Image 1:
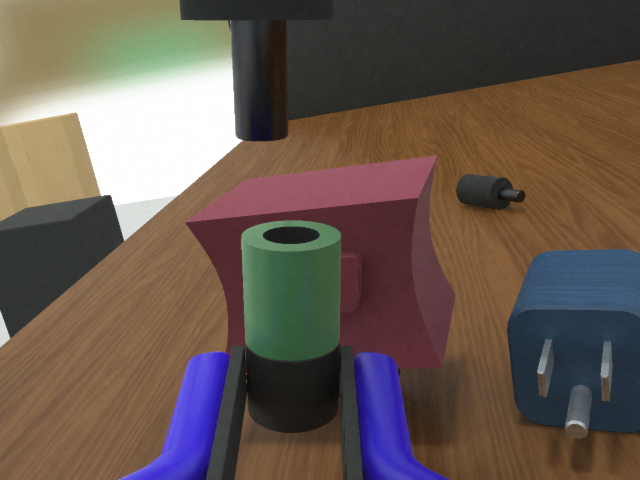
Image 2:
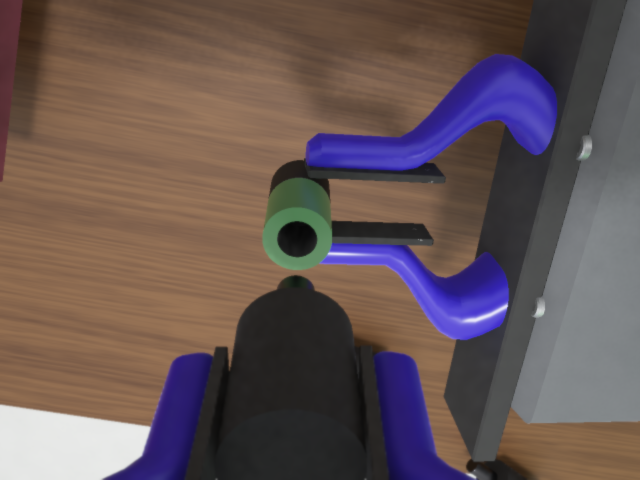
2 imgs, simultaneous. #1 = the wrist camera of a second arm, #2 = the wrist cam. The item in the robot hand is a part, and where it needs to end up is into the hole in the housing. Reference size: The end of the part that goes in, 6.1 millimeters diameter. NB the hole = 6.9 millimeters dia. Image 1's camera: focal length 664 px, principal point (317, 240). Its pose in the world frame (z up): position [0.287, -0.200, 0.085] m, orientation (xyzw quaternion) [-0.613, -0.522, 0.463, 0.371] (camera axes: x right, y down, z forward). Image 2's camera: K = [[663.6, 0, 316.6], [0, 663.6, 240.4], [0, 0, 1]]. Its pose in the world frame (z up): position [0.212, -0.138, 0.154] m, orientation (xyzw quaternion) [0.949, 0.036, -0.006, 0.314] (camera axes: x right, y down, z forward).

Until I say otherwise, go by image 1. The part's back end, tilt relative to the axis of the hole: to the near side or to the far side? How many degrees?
Near side, 1 degree
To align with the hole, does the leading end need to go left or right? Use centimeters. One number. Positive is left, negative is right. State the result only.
-0.32
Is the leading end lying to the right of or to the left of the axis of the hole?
Left
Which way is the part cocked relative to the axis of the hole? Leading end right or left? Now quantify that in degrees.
0 degrees
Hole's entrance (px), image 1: (291, 234)
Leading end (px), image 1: (261, 136)
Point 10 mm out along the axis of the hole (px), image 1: (290, 152)
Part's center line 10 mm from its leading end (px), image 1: (259, 45)
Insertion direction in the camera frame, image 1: [0.00, 0.95, 0.32]
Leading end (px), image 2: (295, 291)
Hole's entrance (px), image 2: (297, 239)
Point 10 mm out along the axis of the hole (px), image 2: (295, 267)
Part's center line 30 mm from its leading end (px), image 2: (292, 422)
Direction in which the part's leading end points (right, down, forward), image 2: [-0.02, -0.45, 0.89]
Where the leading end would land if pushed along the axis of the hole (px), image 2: (297, 256)
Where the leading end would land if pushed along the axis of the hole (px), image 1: (264, 235)
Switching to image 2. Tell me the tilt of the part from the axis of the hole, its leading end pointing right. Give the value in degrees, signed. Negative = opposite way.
-1
